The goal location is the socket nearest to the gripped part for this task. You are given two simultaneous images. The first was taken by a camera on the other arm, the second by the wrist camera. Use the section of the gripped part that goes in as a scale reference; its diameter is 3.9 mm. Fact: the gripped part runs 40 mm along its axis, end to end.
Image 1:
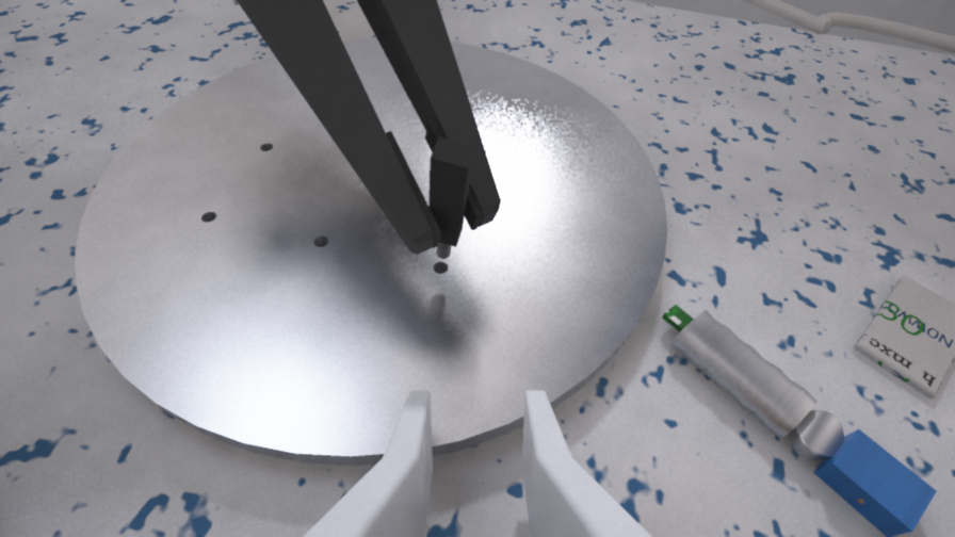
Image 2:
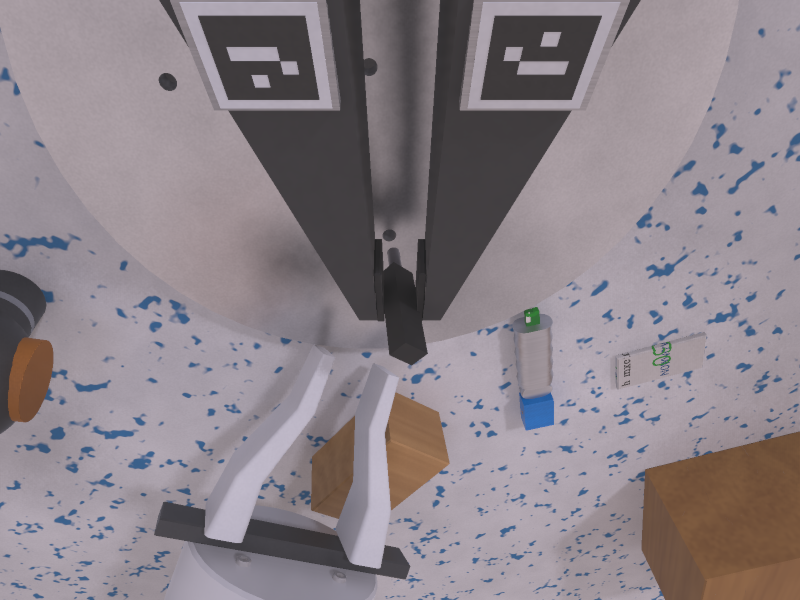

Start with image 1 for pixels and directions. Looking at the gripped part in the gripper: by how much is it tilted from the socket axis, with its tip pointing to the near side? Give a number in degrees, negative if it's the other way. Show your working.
If it were straight, the gripped part would be seen about 40° from end-on
It's seen about 32° from end-on
Its tail end leans 40 - 32 = 8° to the near side, so its tip points to the far side
Answer: -8
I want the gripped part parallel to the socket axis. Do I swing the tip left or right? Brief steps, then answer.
Tip at [443, 253]
30 mm back along its center line: [450, 182]
If it were straight, that would be at [441, 168]
The difference has a component of 8.5 px right
At about 4.45 px/mm, that's 8.5 / 4.45 = 1.9 mm
Its tail end leans asin(1.9 / 30) = 4° that way, so its tip points left
Answer: right
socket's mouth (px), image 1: [440, 267]
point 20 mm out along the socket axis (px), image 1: [439, 220]
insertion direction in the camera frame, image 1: [-0.04, 0.61, 0.79]
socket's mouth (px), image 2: [389, 235]
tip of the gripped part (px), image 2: [393, 251]
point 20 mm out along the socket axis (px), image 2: [395, 271]
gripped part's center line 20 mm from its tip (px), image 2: [400, 298]
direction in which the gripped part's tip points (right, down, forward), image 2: [-0.11, -0.73, 0.68]
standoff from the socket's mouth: 7.8 mm
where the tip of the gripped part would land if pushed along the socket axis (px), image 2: [390, 238]
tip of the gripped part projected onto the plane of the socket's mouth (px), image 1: [443, 270]
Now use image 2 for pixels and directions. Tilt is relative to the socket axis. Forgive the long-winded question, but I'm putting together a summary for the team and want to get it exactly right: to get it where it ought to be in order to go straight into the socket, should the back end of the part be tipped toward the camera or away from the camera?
Toward
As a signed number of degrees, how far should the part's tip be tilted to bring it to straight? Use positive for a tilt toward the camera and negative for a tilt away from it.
-9°
